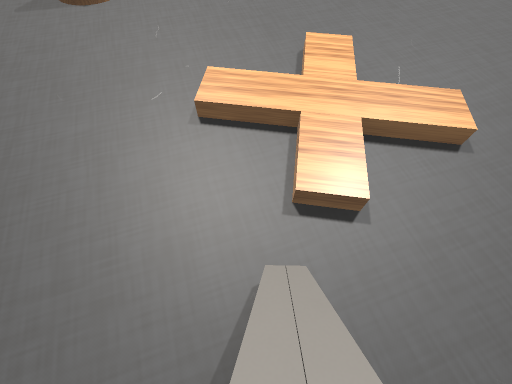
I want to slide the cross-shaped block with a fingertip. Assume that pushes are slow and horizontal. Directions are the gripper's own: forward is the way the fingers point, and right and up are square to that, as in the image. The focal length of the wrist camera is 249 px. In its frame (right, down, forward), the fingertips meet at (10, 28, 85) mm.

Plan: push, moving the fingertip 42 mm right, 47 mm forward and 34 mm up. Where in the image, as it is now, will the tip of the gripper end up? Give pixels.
(370, 146)

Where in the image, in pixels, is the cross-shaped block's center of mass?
(327, 103)

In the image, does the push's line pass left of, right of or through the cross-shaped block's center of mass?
Right of it

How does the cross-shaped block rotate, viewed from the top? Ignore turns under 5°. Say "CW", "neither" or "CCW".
CCW

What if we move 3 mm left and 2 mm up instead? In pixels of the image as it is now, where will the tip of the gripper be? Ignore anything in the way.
(274, 270)

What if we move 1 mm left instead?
(281, 275)
